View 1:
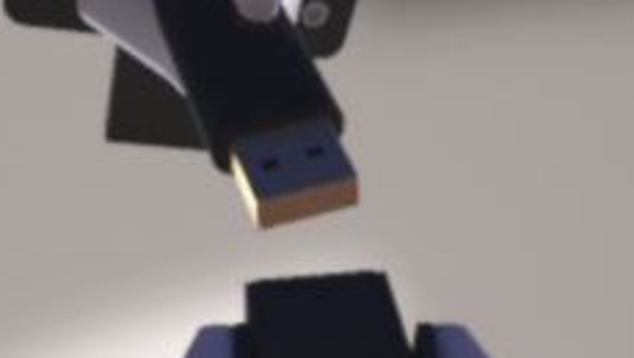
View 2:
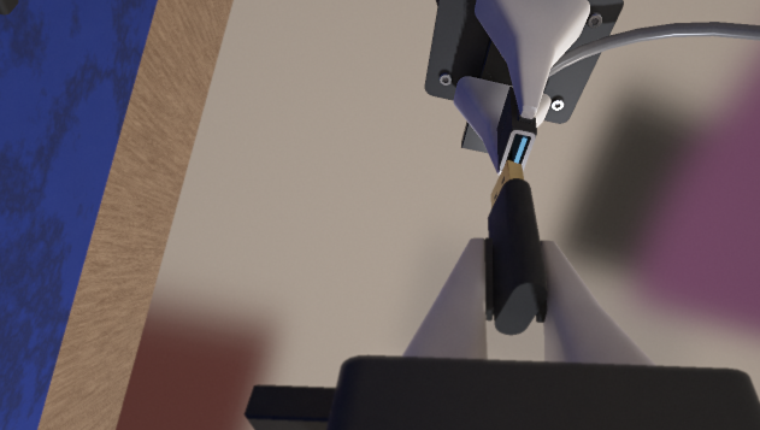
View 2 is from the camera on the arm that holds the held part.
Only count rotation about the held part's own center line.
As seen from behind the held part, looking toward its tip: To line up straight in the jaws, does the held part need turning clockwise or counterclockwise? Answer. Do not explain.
Counterclockwise

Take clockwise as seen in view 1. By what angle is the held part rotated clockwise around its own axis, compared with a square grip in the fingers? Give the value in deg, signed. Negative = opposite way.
-19
